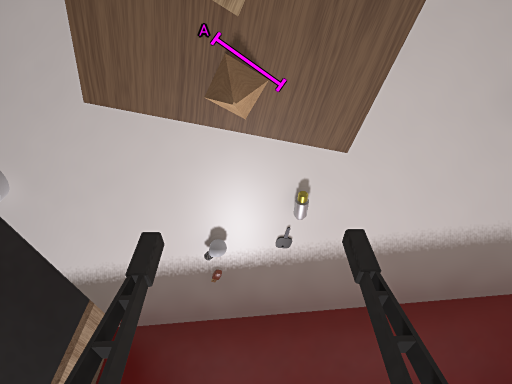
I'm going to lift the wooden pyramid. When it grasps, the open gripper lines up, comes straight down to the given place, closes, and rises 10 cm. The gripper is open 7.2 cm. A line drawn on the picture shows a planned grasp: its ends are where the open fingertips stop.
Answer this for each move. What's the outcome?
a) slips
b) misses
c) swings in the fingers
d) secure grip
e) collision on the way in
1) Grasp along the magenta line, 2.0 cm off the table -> b
